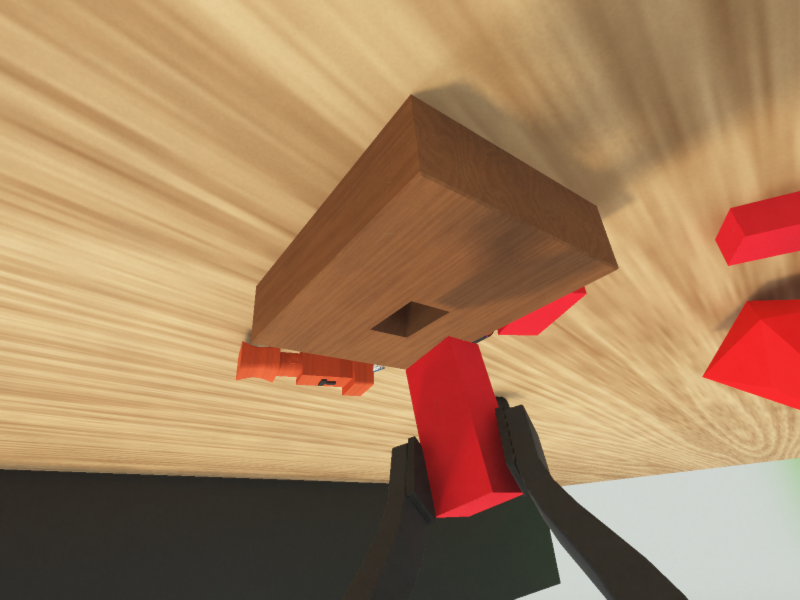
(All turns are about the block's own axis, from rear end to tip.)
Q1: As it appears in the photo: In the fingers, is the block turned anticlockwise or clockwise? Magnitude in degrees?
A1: 28° anticlockwise
